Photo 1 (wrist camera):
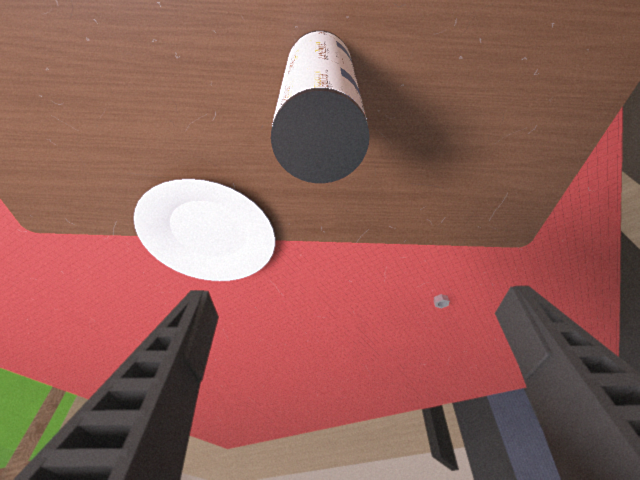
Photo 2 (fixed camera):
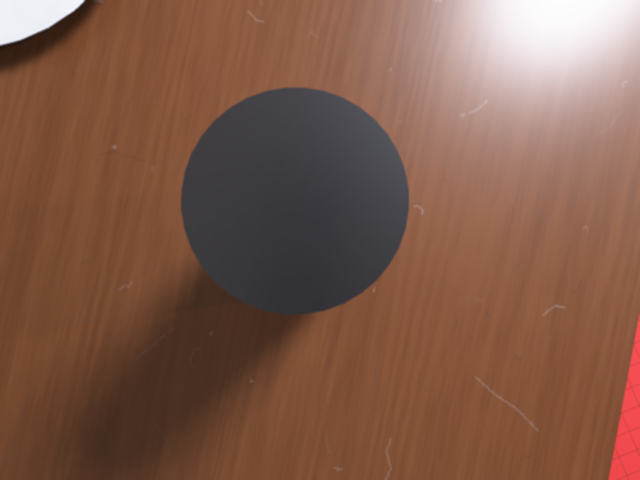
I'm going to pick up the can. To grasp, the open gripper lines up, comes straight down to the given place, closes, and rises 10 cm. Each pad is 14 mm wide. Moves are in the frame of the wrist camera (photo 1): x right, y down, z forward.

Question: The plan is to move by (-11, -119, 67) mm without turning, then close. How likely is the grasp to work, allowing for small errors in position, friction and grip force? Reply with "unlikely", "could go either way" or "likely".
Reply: unlikely

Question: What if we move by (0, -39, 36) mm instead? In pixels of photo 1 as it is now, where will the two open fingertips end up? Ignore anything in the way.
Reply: (242, 193) and (453, 189)

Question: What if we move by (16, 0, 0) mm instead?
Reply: (265, 303) and (553, 299)

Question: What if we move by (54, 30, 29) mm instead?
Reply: (373, 364) and (596, 362)

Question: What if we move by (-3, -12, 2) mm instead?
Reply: (205, 262) and (487, 258)
